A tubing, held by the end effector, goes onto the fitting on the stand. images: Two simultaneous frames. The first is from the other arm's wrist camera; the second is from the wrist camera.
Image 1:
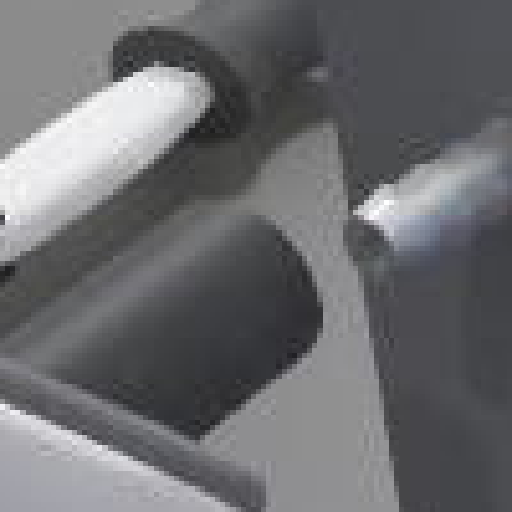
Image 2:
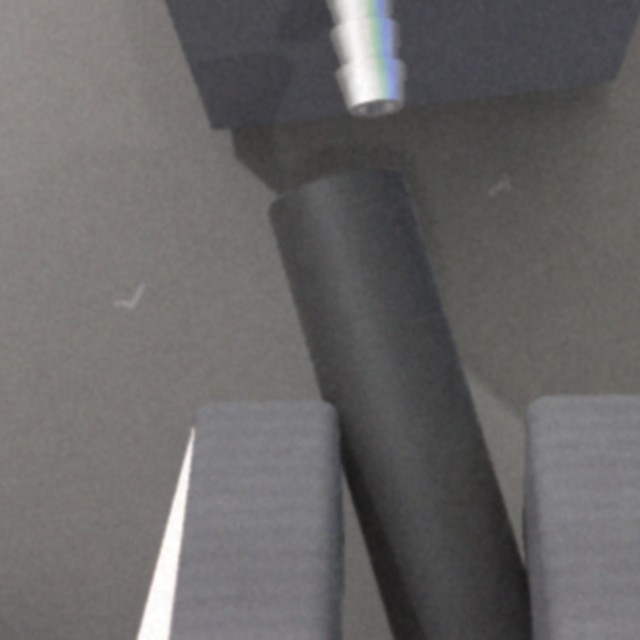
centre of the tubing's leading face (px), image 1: [247, 281]
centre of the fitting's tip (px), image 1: [368, 248]
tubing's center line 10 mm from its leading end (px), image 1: [138, 364]
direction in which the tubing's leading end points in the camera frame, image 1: [0.42, -0.53, 0.74]
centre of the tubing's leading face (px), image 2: [335, 192]
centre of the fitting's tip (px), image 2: [376, 108]
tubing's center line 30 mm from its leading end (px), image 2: [452, 579]
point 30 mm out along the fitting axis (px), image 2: [434, 504]
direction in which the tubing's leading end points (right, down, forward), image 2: [-0.30, -0.95, 0.11]
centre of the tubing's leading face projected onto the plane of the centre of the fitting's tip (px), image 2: [324, 116]
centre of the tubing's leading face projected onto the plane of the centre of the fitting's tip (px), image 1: [319, 237]
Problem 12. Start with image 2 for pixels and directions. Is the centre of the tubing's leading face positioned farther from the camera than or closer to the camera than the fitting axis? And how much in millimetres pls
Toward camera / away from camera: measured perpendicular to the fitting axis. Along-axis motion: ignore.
farther, 0.4 mm
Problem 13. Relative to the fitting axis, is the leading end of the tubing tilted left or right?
left
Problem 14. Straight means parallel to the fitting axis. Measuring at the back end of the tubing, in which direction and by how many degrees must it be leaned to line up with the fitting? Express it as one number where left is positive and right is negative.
+8°
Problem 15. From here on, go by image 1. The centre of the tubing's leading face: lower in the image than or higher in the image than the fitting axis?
higher
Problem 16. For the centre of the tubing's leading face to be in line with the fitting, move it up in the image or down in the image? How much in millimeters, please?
down, 2.0 mm
